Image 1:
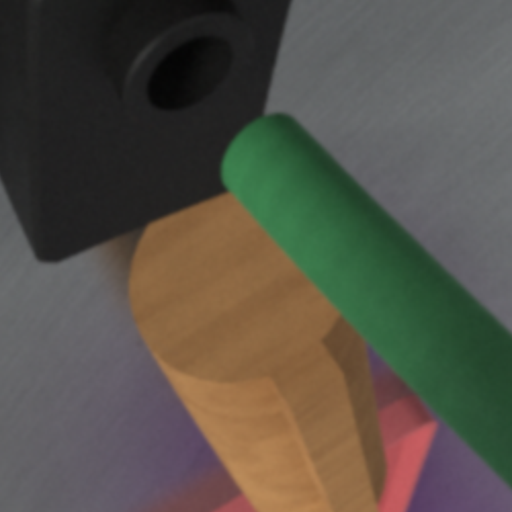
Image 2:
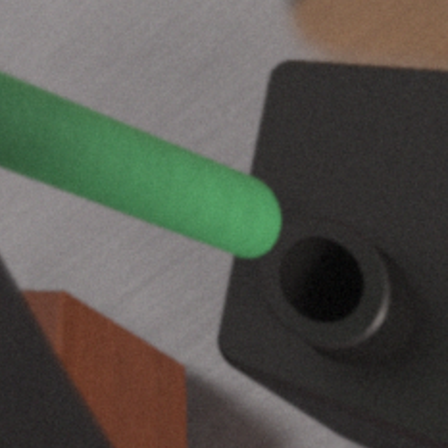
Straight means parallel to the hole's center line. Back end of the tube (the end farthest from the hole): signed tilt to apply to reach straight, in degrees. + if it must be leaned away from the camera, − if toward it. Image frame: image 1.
7°
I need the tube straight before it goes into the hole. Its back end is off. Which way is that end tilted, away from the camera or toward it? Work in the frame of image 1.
Toward the camera.
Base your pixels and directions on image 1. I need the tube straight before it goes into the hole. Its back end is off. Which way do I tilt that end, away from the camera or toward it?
Away from the camera.
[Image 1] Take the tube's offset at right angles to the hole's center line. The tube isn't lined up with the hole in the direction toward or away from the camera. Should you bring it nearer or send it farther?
Nearer
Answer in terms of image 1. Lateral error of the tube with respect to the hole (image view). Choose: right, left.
Right
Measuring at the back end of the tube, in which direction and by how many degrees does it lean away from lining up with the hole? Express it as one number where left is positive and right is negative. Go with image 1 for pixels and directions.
-8°
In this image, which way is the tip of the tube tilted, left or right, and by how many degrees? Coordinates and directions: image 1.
Left, 8 degrees
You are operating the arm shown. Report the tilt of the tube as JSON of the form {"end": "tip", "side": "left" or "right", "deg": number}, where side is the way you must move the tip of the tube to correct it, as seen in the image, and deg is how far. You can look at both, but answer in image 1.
{"end": "tip", "side": "right", "deg": 8}
